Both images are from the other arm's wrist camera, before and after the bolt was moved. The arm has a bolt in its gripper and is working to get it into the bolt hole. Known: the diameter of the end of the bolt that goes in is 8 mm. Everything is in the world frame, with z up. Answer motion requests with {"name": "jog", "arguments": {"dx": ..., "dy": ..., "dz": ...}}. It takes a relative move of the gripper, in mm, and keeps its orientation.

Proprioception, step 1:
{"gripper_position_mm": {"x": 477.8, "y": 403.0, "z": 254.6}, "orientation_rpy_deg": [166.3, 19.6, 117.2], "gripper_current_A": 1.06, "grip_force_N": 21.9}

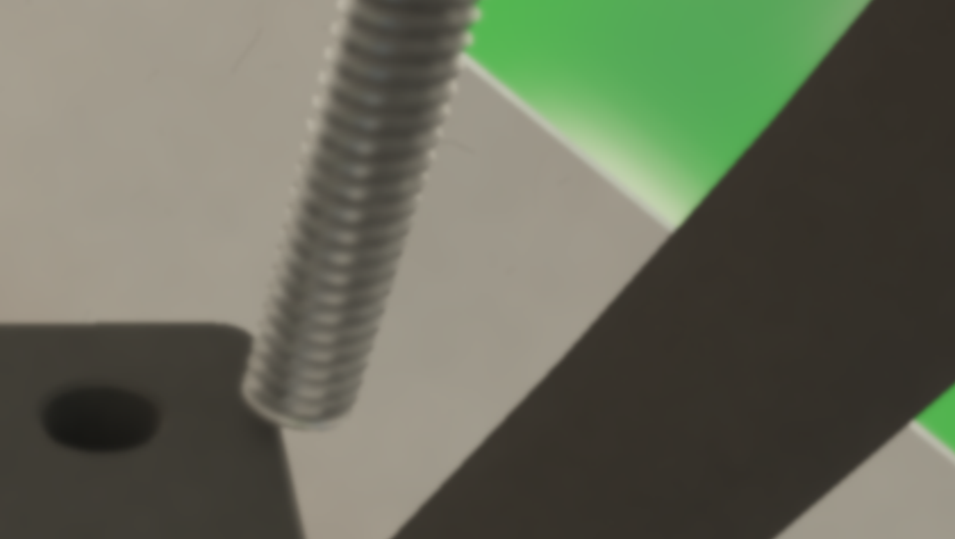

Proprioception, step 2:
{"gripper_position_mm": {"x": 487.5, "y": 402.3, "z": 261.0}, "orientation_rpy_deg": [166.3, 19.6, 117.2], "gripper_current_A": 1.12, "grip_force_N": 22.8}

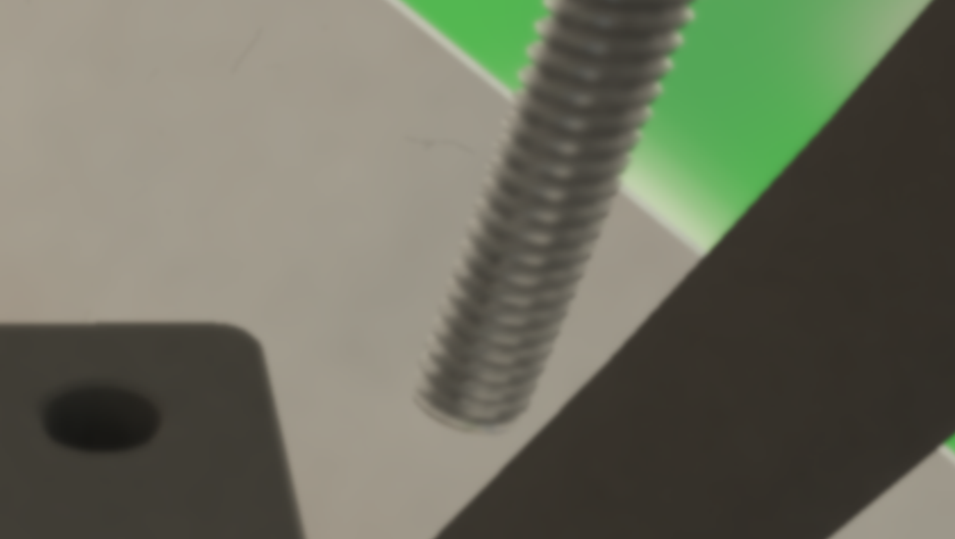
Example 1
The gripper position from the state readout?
{"x": 487.5, "y": 402.3, "z": 261.0}
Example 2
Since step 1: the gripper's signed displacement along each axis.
{"x": 9.7, "y": -0.7, "z": 6.4}
